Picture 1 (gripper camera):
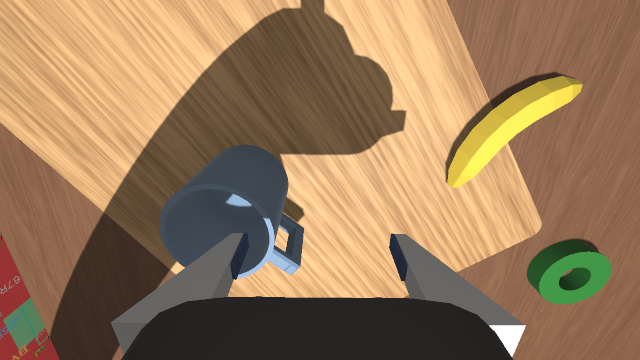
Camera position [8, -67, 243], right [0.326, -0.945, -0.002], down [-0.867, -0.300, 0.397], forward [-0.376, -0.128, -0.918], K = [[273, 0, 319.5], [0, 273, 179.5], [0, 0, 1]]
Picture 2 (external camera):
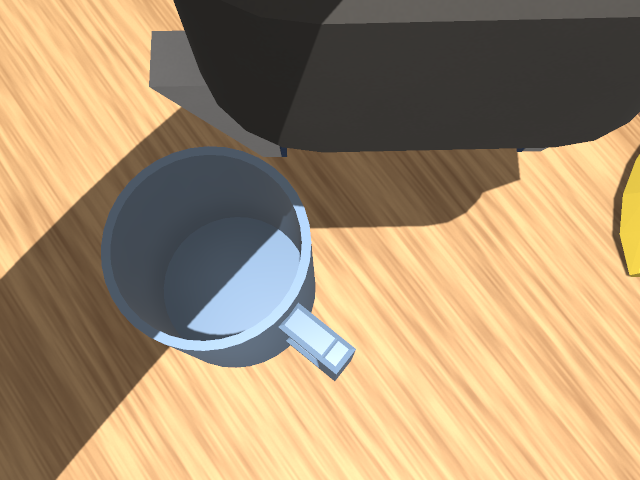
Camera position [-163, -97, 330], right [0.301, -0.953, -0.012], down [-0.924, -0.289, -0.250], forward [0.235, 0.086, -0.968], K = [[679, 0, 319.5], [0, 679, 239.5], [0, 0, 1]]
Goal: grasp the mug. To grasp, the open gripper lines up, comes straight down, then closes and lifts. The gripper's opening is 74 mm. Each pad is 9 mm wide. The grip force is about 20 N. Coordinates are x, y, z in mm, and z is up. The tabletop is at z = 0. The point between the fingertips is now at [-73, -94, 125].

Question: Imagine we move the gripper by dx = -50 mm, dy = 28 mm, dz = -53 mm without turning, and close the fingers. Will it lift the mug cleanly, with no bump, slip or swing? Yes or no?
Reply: Yes

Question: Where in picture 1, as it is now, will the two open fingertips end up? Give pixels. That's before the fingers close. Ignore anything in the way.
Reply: [215, 239] and [312, 240]

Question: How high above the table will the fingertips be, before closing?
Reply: 71 mm
